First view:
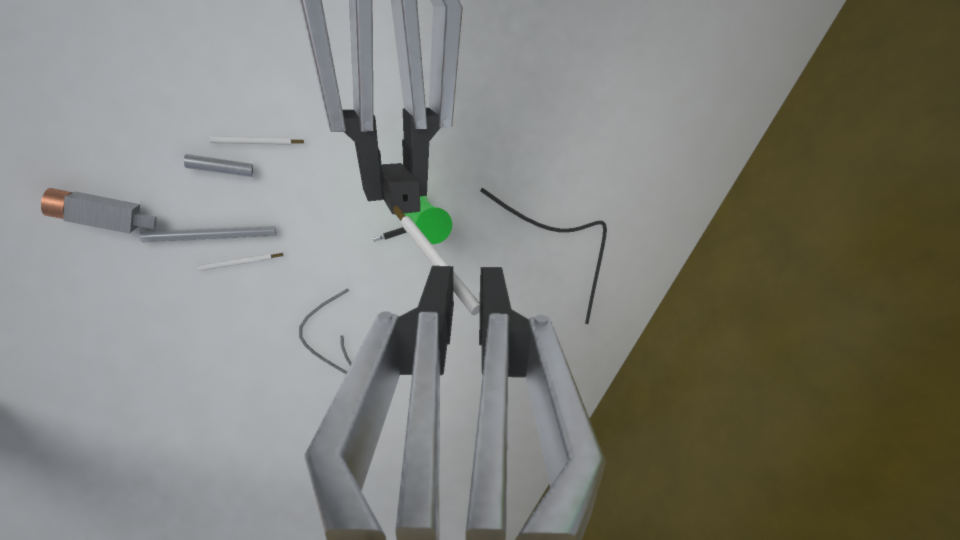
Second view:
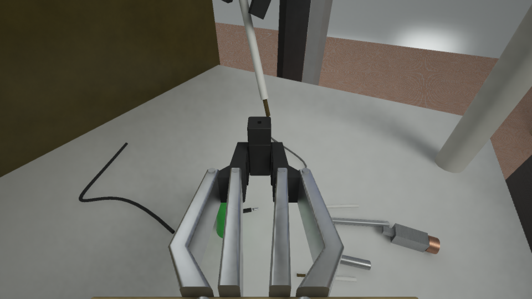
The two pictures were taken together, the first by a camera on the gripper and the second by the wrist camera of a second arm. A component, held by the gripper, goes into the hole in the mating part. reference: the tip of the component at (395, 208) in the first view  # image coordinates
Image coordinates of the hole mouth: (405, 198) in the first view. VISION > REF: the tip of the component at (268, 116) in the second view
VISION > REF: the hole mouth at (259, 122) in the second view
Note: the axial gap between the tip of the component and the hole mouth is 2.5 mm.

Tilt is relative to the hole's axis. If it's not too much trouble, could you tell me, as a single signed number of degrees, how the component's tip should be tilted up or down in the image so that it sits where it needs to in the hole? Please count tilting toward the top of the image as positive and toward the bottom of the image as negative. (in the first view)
-16°
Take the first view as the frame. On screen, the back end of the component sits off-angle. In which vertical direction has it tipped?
Down
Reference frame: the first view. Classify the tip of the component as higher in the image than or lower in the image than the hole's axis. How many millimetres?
Lower, 4.5 mm
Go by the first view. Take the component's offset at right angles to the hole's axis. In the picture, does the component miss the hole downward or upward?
It misses downward in the picture.
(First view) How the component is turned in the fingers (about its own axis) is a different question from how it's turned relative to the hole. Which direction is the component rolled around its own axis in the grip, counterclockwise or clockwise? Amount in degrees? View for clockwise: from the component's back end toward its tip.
Hard to tell from this view: somewhere between 33 degrees clockwise and 4 degrees counterclockwise. I'd look again from closer, or from another side.
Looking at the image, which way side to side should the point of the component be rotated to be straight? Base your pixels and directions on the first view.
Right
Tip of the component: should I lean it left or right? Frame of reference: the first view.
Right.
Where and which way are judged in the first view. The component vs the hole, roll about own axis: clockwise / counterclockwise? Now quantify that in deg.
Unclear from this view: probably between 48 degrees clockwise and 11 degrees clockwise. I'd look again from closer, or from another side.
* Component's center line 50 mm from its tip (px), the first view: (440, 264)
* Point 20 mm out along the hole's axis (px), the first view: (414, 209)
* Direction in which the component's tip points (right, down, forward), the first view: [-0.54, -0.63, 0.56]
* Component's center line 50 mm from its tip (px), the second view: (252, 40)
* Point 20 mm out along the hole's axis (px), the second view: (259, 95)
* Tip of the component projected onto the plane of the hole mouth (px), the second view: (268, 119)
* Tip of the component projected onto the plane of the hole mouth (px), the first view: (394, 207)
